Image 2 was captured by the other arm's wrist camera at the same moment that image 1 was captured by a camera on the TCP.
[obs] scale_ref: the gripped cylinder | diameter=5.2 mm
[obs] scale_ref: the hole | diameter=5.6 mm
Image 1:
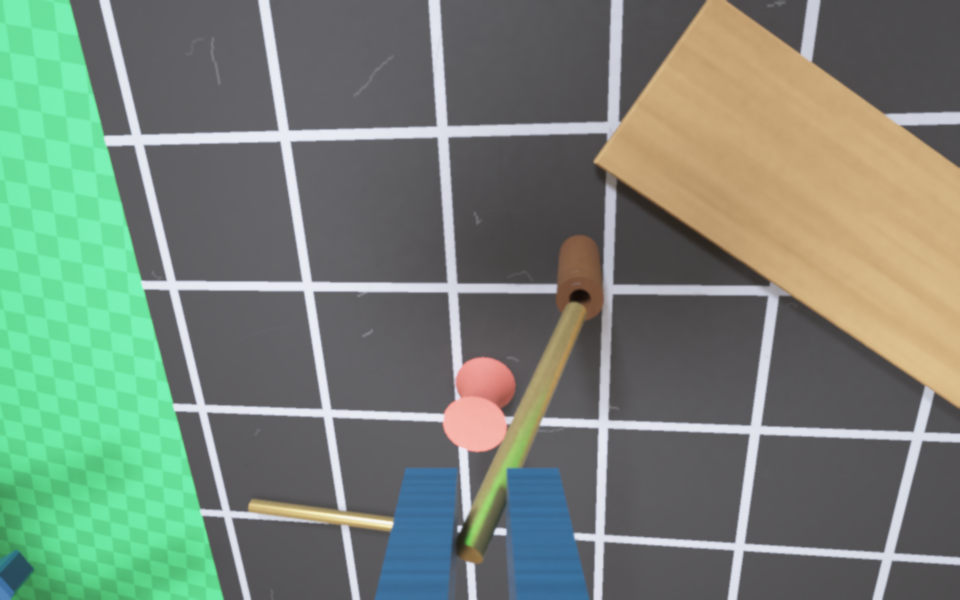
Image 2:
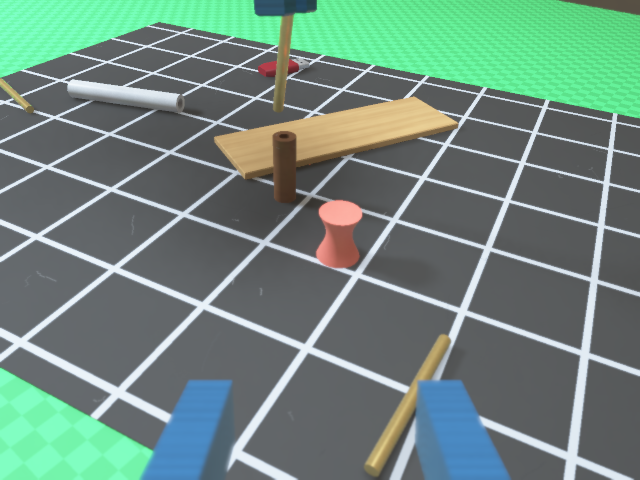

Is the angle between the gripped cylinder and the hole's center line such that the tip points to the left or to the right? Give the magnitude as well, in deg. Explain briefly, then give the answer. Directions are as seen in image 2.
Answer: Tip at (278, 108)
50 mm back along its center line: (287, 20)
If it were straight, that would be at (275, 0)
The difference has a component of 10.6 px to the right
At about 2.35 px/mm, that's 10.6 / 2.35 = 4.5 mm
Its tail end leans asin(4.5 / 50) = 5° that way, so its tip points to the left
So: 5° left
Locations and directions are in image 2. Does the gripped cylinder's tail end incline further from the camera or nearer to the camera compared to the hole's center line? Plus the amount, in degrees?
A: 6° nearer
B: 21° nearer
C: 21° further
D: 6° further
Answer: B
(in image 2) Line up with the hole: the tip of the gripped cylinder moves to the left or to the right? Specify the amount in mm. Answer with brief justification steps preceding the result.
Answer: Tip at (278, 108), hole at (284, 136)
Gap along the axis ≈ 14.7 mm
Pushed straight in, it lands at (278, 135)
Its miss has a component of 5.9 px to the left
Scale that way ≈ 1.96 px/mm
Offset = 5.9 / 1.96 = 3.0 mm
So: 3.0 mm right
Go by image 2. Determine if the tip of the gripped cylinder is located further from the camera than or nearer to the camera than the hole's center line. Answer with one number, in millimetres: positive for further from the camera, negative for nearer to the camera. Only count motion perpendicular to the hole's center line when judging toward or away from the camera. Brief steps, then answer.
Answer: Image 2: tip at (278, 108), hole at (284, 136)
Image 1: tip at (575, 311), hole at (579, 299)
Let g be the gap along the axis, d the offset away from image 2's camera, and s the offset to the right in image 2
s ≈ -3.0 mm
In image 2 it looks 13.4 mm out along the axis: 0.89 g + 0.45 d = 13.4
In image 1 it looks -1.0 mm across the axis (right is positive): 0.88 d + 0.48 s = -1.0
Solving: g = 14.8 mm, d = 0.5 mm
So: 0.5
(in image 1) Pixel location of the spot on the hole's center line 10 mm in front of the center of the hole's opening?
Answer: (580, 314)
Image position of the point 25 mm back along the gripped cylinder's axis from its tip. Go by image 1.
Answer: (542, 385)
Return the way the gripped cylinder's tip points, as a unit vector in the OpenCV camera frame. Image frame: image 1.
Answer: [0.38, -0.58, 0.72]
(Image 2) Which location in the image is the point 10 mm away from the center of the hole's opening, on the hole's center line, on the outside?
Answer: (284, 118)
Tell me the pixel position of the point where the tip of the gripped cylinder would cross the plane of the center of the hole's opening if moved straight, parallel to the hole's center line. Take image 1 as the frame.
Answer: (575, 288)
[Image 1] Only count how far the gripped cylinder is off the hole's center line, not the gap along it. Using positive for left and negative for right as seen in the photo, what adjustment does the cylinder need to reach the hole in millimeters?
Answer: -1.0 mm
